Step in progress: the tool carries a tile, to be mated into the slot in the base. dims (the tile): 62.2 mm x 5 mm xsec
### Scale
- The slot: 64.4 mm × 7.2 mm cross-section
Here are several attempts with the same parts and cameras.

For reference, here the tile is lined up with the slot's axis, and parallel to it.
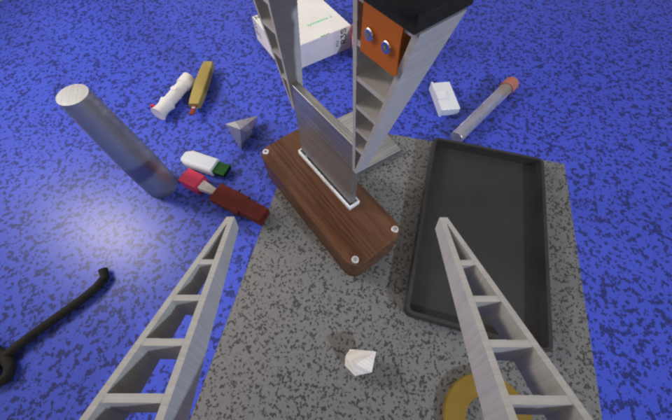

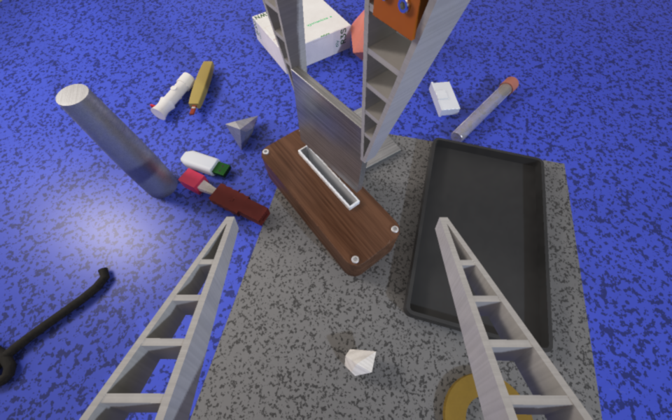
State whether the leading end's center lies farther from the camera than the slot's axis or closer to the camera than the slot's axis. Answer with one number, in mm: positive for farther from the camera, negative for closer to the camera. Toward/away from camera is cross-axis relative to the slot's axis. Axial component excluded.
+2.1

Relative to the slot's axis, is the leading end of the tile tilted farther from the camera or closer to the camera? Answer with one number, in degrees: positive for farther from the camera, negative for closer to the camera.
+2

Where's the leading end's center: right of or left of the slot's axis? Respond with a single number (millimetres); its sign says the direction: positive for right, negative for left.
+2.4

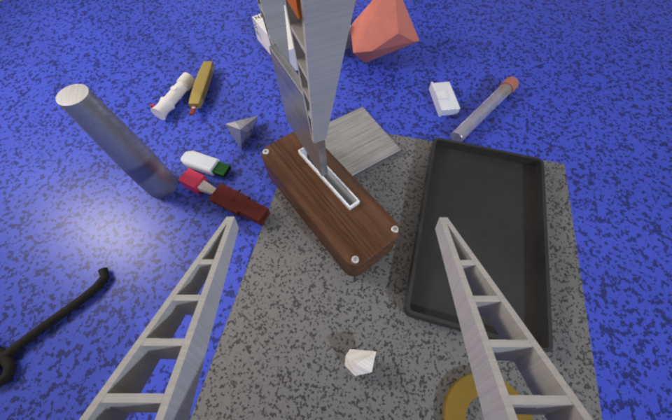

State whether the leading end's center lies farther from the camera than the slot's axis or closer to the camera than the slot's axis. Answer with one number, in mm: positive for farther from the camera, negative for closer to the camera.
+20.9

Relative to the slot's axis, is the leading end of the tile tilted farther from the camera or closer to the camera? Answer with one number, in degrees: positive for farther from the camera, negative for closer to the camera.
0

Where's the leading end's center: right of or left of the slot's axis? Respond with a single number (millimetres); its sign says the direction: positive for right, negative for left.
-14.0
